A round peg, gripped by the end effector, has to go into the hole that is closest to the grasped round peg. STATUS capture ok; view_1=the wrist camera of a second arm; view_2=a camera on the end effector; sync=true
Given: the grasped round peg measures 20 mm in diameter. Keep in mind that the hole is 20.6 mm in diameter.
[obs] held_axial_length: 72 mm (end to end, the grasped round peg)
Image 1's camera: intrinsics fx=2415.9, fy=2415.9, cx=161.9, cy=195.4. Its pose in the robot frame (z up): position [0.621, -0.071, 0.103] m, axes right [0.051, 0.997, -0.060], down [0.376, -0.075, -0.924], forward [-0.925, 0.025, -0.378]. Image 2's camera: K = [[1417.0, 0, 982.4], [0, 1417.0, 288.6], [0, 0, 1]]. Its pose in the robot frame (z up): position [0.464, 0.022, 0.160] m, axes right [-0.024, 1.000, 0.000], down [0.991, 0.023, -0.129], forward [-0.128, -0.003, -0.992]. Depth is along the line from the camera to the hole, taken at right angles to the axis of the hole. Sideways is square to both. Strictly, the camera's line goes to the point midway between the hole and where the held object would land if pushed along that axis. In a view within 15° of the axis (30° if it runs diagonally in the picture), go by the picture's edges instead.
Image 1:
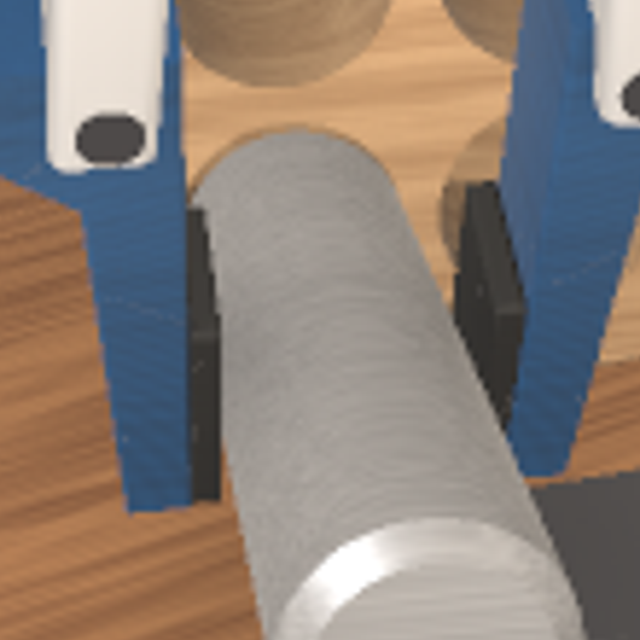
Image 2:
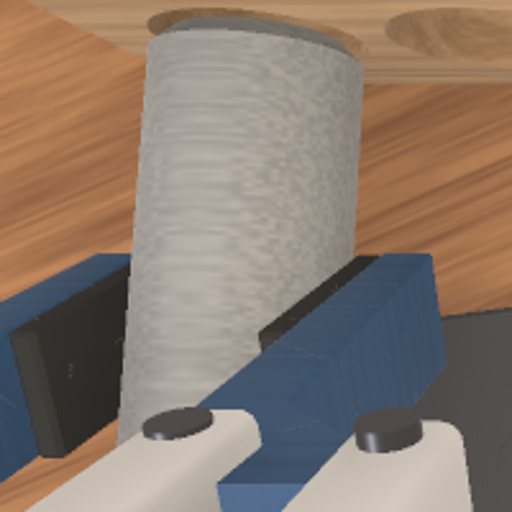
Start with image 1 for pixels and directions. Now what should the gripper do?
It's lined up and straight, so slide it straight in.
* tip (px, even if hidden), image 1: [291, 227]
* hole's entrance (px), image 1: [290, 229]
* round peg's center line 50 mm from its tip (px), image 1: [378, 498]
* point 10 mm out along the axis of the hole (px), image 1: [304, 274]
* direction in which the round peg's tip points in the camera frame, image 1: [-0.07, -0.37, 0.92]
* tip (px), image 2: [260, 40]
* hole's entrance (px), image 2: [261, 40]
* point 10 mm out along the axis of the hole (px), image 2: [254, 133]
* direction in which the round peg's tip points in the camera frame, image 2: [0.00, -0.99, 0.13]
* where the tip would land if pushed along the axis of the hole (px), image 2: [260, 39]
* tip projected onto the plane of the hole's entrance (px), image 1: [291, 227]

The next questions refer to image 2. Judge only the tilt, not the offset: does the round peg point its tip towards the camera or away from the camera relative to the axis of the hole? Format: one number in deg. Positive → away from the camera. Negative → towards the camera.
0

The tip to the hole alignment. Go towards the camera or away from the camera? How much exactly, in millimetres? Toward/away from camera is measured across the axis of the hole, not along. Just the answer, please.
away, 0.3 mm
